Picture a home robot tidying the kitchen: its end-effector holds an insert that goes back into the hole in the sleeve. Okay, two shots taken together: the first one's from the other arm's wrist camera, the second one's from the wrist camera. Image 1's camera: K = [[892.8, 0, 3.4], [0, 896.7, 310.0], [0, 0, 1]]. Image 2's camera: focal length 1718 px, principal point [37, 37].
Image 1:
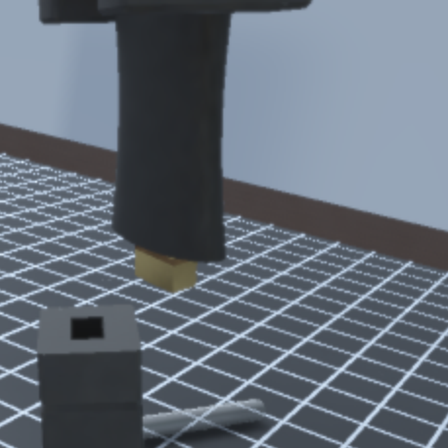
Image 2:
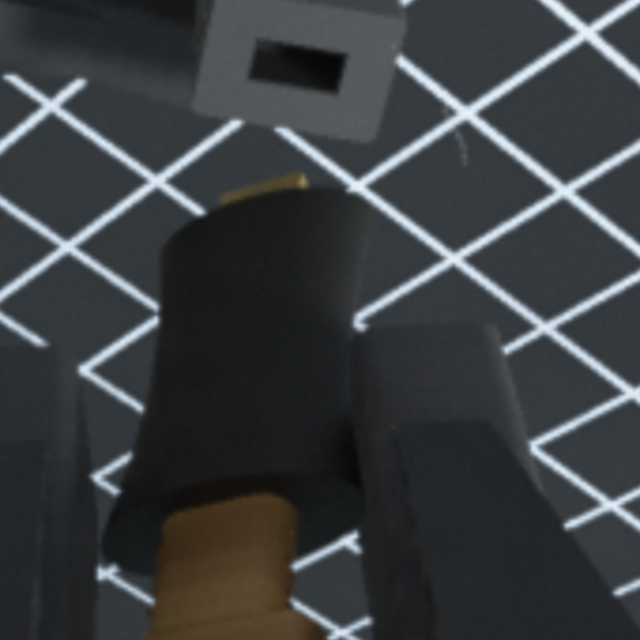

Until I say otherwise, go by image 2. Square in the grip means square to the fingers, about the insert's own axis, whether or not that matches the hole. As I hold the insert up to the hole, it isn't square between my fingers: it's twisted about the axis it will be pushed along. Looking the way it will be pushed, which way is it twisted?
Counterclockwise
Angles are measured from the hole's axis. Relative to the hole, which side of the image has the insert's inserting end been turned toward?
Right
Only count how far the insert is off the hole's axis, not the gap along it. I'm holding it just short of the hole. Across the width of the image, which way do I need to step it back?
To the right.
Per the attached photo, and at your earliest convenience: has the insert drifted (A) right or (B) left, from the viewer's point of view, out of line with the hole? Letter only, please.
B
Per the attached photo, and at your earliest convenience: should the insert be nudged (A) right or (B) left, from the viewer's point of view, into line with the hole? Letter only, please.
A
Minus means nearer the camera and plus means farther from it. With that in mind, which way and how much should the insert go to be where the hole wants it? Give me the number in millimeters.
-8.5 mm
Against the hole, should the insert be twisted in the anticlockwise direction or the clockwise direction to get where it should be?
clockwise
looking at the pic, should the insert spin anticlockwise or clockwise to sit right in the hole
clockwise
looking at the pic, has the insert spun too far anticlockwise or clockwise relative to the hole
anticlockwise
